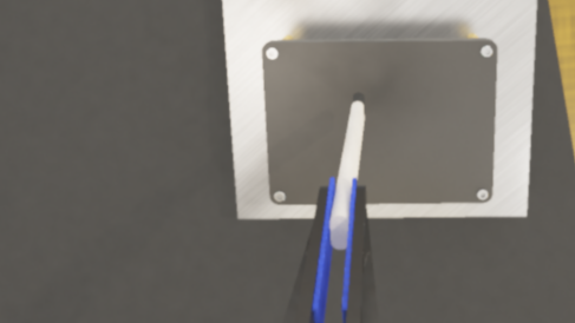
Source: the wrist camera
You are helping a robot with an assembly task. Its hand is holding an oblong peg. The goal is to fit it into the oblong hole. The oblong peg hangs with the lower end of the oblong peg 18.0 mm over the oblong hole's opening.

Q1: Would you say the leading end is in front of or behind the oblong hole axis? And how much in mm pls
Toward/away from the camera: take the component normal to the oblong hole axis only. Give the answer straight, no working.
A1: In front, 2 mm
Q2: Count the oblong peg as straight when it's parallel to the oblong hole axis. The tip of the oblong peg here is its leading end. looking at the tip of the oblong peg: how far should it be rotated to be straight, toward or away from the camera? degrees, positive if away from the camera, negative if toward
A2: +6.0°
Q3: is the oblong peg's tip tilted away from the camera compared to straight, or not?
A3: no
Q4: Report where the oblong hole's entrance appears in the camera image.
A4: [358, 104]
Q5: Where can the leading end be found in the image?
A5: [357, 113]
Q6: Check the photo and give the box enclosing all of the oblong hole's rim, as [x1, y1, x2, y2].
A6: [352, 93, 364, 116]
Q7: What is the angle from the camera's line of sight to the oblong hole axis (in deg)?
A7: 18.8 degrees
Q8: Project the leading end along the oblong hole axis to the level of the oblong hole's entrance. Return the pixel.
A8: [360, 100]
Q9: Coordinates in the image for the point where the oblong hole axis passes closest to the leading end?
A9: [356, 117]
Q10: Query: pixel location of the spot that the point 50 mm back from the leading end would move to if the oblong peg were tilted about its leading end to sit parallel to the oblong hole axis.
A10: [349, 163]
